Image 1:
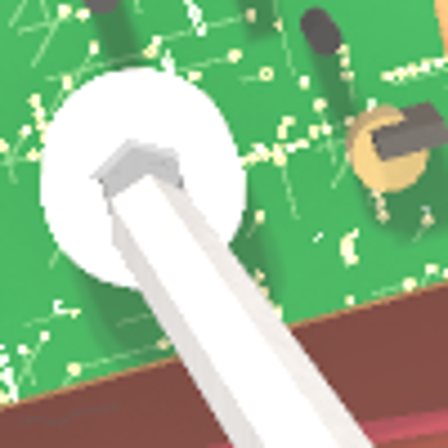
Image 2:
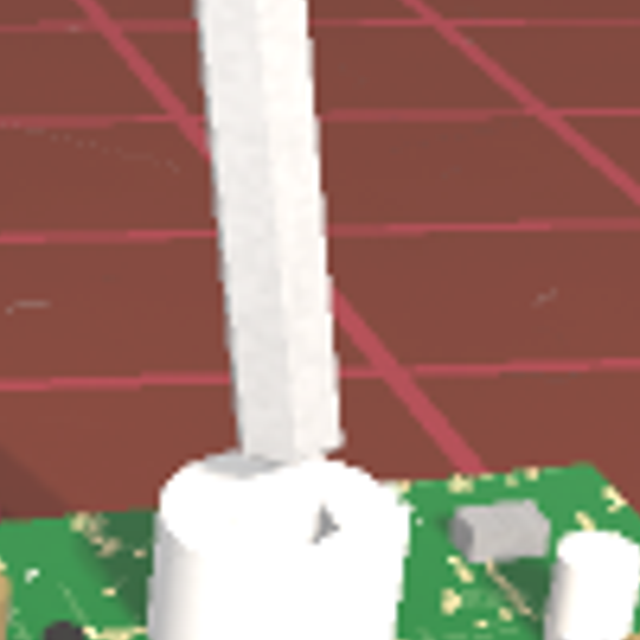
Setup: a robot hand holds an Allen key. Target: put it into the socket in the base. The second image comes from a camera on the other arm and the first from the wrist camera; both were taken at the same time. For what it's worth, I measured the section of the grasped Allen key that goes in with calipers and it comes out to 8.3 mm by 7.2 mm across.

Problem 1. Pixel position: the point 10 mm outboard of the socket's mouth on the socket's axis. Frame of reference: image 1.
[150, 223]
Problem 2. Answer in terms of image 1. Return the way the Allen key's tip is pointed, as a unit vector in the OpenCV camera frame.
[-0.32, -0.42, 0.85]
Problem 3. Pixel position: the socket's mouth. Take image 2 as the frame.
[285, 508]
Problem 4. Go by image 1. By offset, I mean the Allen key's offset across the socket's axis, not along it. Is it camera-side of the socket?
No.
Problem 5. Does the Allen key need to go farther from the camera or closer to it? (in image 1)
Closer to the camera, by 1 mm.
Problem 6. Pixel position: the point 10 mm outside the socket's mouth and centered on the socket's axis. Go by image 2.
[300, 388]
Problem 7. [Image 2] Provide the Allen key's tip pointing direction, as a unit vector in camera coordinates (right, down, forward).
[0.09, 0.87, 0.49]
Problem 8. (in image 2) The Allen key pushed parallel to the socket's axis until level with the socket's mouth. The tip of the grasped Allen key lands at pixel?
[282, 503]
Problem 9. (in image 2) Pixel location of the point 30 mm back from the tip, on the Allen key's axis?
[254, 49]
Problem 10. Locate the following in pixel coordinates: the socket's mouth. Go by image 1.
[144, 193]
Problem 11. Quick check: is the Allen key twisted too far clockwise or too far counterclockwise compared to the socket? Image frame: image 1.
clockwise
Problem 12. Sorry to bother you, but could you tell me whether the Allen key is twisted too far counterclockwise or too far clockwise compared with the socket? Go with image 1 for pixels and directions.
Clockwise
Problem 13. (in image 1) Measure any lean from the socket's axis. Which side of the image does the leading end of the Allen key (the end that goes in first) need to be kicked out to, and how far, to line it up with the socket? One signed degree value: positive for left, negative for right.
-9°
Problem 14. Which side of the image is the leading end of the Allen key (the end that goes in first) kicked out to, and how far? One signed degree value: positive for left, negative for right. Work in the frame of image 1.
9°
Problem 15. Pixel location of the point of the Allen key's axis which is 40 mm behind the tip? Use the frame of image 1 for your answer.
[272, 402]
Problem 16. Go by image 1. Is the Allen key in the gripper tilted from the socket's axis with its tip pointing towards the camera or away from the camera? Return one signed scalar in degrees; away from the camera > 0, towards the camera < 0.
-7
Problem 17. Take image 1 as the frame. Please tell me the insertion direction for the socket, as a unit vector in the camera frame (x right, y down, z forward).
[-0.15, -0.35, 0.92]
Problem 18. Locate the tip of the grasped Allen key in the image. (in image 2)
[289, 445]
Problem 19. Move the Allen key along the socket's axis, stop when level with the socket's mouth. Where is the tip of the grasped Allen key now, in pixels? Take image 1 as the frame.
[146, 201]
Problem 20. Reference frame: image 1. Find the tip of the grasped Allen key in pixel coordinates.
[148, 215]
